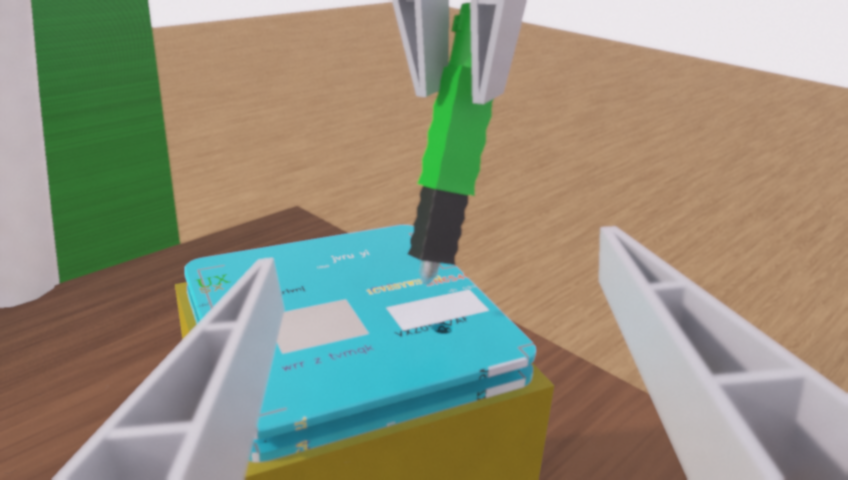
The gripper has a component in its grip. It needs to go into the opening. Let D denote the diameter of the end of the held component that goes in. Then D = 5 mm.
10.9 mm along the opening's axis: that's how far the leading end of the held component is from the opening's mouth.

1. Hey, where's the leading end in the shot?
(425, 284)

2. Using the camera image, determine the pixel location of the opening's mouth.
(442, 327)

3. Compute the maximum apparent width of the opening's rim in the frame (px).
21 px

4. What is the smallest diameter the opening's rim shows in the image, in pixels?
12 px

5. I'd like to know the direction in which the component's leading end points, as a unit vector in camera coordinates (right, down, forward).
[-0.20, 0.97, 0.10]

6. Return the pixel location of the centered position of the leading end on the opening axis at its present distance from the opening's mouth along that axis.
(445, 293)

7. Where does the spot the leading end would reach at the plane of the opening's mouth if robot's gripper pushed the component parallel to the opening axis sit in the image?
(424, 318)

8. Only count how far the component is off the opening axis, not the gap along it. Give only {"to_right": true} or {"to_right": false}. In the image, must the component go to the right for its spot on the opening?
{"to_right": true}

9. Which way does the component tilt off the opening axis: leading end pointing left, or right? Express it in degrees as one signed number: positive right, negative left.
-8.2

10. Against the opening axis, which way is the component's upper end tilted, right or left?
Right

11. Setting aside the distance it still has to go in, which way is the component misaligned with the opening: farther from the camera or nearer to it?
Farther

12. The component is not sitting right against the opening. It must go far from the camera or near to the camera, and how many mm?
Near to the camera, by 3.9 mm.

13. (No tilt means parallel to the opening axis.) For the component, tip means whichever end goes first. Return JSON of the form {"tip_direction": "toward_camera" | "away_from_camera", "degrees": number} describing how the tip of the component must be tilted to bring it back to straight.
{"tip_direction": "away_from_camera", "degrees": 21.8}

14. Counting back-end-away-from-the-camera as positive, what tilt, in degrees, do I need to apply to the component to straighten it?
-21.8 degrees

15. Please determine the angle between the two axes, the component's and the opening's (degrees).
23.2°
